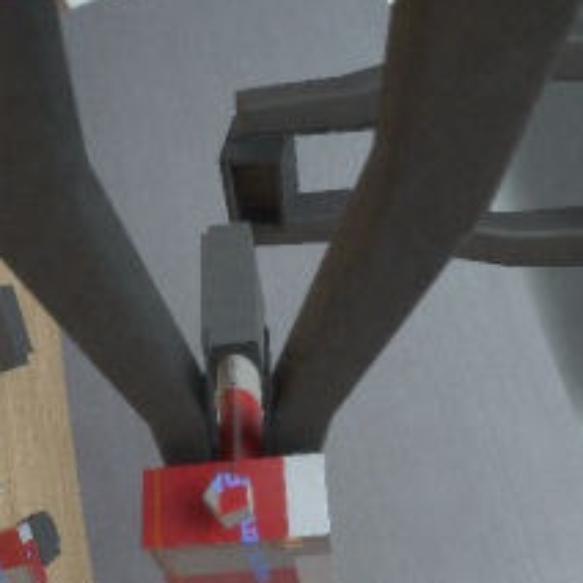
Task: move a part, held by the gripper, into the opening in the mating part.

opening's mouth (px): [254, 197]
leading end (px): [233, 246]
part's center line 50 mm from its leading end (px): [240, 424]
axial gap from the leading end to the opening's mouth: 21 mm
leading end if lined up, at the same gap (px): [240, 248]
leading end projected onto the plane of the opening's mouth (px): [247, 195]
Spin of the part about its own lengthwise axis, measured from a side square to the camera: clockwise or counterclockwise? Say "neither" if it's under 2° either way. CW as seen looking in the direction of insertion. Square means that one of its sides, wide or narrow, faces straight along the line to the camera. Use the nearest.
counterclockwise
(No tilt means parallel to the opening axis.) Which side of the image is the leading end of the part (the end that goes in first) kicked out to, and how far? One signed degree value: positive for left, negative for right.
14°
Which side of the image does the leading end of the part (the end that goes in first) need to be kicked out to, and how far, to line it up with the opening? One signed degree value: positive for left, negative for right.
-14°
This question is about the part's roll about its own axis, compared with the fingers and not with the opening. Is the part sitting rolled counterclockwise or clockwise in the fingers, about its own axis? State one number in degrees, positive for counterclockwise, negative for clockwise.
6
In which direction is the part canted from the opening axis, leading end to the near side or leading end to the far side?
near side
